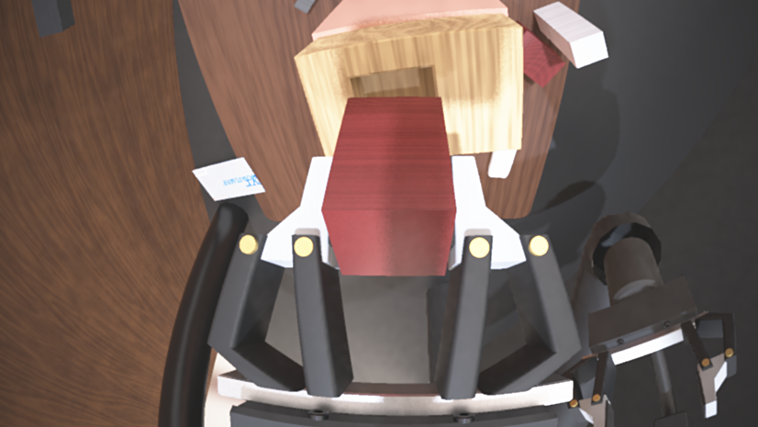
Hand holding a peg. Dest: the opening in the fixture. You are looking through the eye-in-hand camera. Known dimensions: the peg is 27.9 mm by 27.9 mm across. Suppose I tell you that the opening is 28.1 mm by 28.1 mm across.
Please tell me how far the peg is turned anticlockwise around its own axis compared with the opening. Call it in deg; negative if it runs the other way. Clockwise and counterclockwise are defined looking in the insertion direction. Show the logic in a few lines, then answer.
Across its tip, its midline runs from (352, 134) to (438, 133)
Matched to the opening, that would run from (353, 139) to (438, 128)
So it's rolled about 9° clockwise
Answer: -9
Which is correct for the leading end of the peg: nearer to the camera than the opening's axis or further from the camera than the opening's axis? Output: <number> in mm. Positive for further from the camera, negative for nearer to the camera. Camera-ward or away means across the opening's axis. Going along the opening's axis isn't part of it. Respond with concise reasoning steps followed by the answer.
Tip at (395, 133), opening at (396, 110)
Gap along the axis ≈ 12.8 mm
Pushed straight in, it lands at (397, 116)
Its miss has a component of 5.9 px further from the camera
Scale that way ≈ 2.52 px/mm
Offset = 5.9 / 2.52 = 2.3 mm
Answer: +2.3
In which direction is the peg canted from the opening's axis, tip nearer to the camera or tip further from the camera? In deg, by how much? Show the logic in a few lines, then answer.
Tip at (395, 133)
30 mm back along its center line: (392, 204)
If it were straight, that would be at (387, 192)
The difference has a component of 12.5 px further from the camera
At about 2.98 px/mm, that's 12.5 / 2.98 = 4.2 mm
Its tail end leans asin(4.2 / 30) = 8° that way, so its tip points nearer to the camera
Answer: 8 degrees nearer
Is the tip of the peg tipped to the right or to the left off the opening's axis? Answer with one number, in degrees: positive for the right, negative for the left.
-3
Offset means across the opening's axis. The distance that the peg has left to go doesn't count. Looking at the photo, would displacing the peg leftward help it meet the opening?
Yes
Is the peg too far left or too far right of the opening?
right
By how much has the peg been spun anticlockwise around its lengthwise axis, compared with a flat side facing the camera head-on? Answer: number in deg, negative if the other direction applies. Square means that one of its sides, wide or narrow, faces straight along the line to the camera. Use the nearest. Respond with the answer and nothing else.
+3
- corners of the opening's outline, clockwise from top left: (349, 79), (431, 67), (440, 139), (366, 147)
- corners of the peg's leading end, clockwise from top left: (347, 97), (441, 96), (436, 165), (357, 165)
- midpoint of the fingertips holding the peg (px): (393, 169)
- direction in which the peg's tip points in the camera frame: [0.00, -0.75, 0.66]
